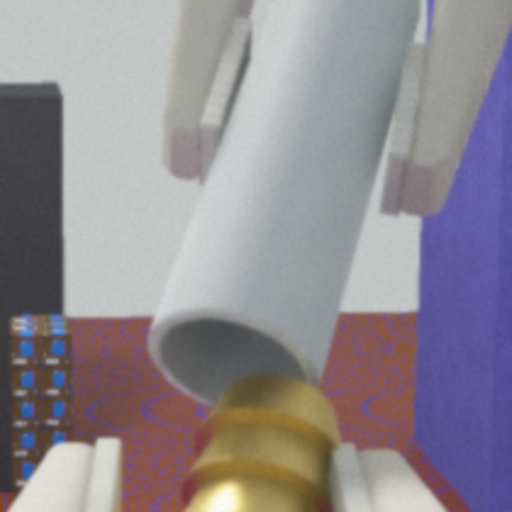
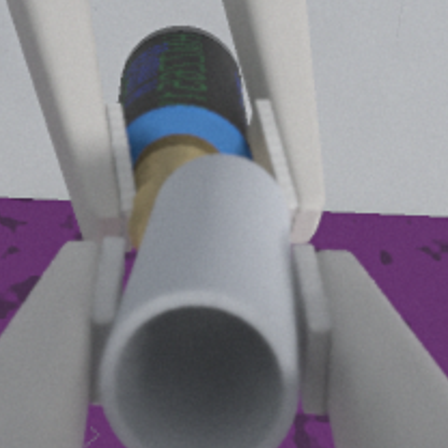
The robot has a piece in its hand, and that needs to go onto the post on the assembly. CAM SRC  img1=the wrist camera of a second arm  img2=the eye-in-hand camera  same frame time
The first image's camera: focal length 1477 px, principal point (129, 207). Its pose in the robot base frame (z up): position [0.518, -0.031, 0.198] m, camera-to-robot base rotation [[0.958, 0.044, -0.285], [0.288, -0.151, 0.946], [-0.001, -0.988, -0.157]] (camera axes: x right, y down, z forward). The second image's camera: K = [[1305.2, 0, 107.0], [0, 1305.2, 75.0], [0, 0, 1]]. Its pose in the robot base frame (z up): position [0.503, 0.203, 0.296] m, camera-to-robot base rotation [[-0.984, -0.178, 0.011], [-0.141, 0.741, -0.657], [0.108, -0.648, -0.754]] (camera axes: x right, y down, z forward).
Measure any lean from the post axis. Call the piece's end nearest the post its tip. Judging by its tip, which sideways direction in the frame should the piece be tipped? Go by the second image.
Left
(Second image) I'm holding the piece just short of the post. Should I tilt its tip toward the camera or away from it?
Toward the camera.
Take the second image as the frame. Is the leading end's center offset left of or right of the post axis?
right
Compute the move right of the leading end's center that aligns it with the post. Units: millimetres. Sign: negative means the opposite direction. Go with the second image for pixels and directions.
-5.3
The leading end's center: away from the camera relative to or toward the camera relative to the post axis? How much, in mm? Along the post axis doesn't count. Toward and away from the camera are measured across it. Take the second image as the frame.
toward, 3.0 mm
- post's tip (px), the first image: (278, 411)
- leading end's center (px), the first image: (231, 366)
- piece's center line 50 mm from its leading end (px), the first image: (340, 28)
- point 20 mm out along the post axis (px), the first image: (309, 265)
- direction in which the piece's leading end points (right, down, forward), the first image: [-0.30, 0.73, -0.61]
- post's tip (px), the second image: (180, 238)
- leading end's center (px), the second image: (220, 219)
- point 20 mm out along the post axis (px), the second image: (180, 301)
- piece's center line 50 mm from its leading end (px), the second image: (201, 365)
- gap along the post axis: 1.7 mm
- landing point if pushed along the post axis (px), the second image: (220, 214)
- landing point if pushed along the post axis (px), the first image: (228, 379)
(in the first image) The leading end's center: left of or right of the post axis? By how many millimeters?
left, 5.4 mm
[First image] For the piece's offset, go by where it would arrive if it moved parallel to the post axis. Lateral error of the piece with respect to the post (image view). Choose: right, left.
Left
